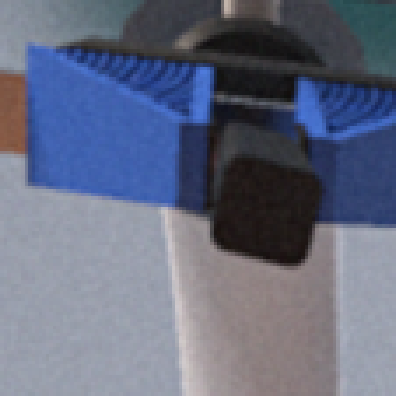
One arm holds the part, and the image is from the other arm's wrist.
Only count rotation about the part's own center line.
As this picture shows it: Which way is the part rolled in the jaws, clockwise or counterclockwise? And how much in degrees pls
clockwise, 9 deg
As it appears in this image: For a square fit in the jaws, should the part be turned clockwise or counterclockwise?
counterclockwise
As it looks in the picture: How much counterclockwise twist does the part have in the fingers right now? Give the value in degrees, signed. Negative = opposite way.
-9
